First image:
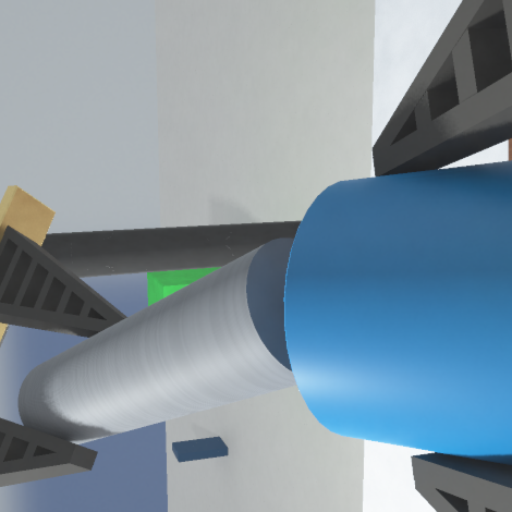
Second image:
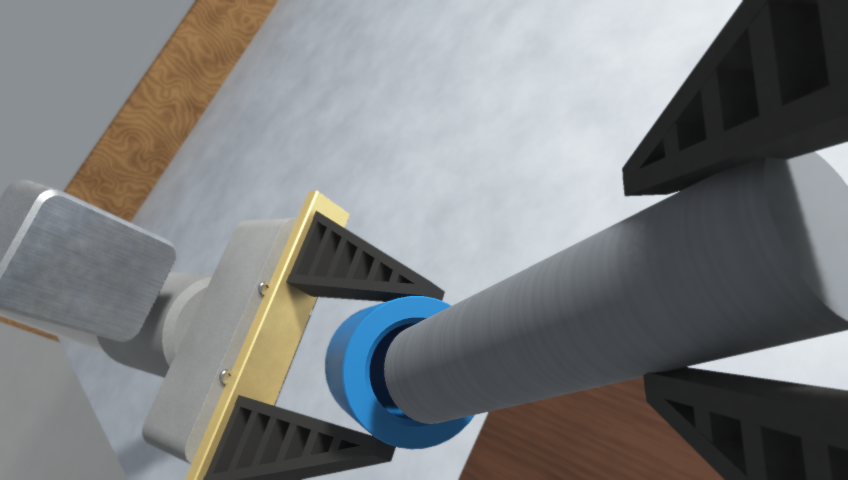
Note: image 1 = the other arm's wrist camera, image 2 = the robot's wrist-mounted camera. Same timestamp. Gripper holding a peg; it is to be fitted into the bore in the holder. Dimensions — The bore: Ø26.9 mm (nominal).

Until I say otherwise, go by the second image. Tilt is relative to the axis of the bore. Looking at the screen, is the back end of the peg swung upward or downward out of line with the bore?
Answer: upward
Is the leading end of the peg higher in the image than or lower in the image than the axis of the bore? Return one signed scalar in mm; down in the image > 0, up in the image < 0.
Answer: 0.0
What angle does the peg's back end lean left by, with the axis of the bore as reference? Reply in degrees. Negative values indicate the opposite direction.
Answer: -16
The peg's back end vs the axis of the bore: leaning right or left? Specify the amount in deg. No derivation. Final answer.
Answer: right, 16°
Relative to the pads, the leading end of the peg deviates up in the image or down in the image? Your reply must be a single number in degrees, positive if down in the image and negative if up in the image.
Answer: 14
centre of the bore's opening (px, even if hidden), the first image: (355,306)
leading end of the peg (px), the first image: (303,305)
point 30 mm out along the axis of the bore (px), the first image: (217,303)
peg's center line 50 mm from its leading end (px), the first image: (155,364)
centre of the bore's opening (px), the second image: (417,371)
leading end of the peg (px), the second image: (428,372)
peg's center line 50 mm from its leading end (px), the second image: (554,327)
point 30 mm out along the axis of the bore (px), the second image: (448,377)
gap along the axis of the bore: 10.3 mm
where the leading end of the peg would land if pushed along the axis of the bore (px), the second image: (418,371)
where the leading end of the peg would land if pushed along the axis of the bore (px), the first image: (356,307)
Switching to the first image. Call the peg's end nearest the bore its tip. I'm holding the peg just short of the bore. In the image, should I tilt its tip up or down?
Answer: Down
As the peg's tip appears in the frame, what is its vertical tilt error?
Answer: Tip tilted up
